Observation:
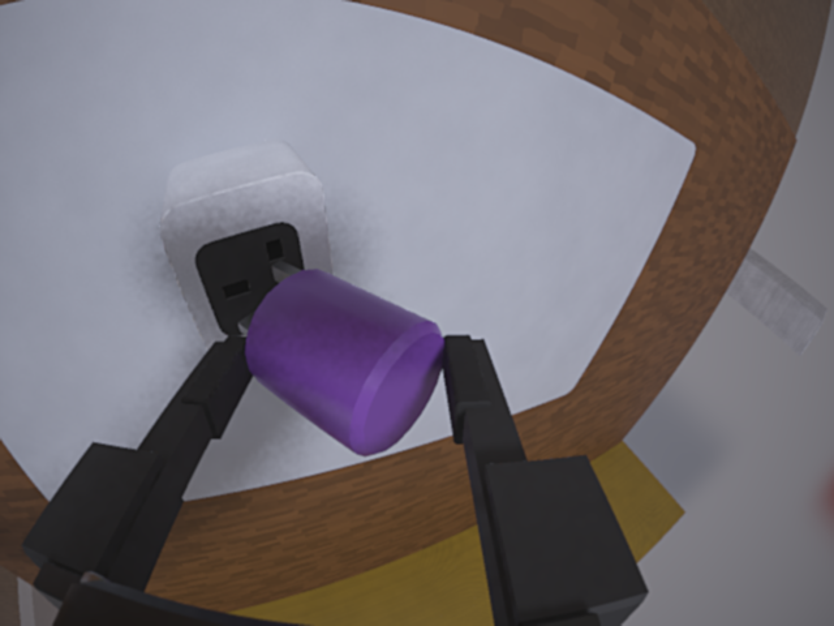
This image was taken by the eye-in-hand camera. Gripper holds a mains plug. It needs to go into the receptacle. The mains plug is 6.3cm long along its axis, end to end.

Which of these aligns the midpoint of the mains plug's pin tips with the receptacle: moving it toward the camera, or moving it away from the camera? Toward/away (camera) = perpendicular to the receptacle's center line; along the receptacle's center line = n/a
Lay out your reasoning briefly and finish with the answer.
Tip at (263, 308), receptacle at (256, 283)
Gap along the axis ≈ 8.6 mm
Pushed straight in, it lands at (259, 295)
Its miss has a component of 12.0 px away from the camera
Scale that way ≈ 2.24 px/mm
Offset = 12.0 / 2.24 = 5.4 mm
So: toward

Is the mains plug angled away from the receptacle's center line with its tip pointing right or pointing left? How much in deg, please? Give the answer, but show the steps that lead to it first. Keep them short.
Tip at (263, 308)
50 mm back along its center line: (370, 374)
If it were straight, that would be at (301, 418)
The difference has a component of 82.1 px right
At about 3.58 px/mm, that's 82.1 / 3.58 = 22.9 mm
Its back end leans asin(22.9 / 50) = 27° that way, so its tip points left
So: left, 27°

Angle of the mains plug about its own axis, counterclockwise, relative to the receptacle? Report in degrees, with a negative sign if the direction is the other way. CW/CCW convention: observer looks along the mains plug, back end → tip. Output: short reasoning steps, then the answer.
Across its tip, its midline runs from (238, 326) to (287, 291)
Matched to the receptacle, that would run from (238, 326) to (287, 292)
So it's rolled about 0°
So: 0

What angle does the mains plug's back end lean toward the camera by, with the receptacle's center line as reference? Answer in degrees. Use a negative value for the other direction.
1

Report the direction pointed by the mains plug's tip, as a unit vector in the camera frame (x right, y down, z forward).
[-0.82, -0.38, 0.43]

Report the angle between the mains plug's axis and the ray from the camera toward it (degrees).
45°
